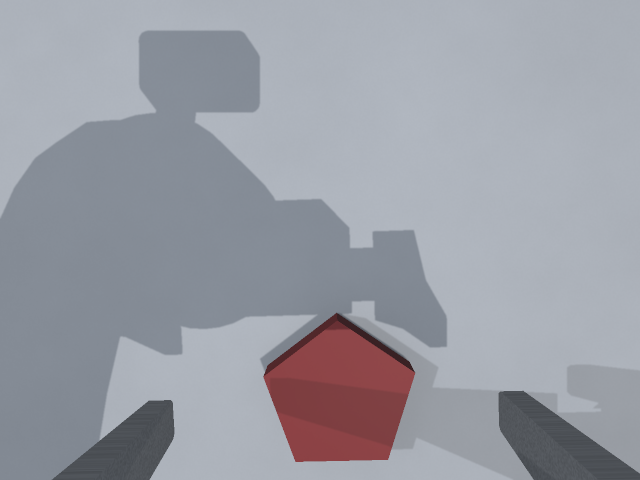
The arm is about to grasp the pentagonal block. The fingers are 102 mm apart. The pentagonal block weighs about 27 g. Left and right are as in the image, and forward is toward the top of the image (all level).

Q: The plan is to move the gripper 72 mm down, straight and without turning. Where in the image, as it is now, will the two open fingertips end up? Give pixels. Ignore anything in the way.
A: [225, 346] and [440, 340]

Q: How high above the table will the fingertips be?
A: -24 mm

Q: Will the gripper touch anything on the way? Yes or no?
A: Yes

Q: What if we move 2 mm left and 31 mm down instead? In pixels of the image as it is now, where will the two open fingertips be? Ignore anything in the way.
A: [196, 380] and [463, 372]

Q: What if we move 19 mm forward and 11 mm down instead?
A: [183, 346] and [487, 337]

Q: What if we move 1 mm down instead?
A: [174, 416] and [497, 408]

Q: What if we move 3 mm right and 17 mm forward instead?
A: [183, 364] and [511, 355]

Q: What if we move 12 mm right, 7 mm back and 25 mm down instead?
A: [227, 405] and [504, 398]

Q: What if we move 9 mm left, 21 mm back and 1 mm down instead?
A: [148, 478] and [466, 471]
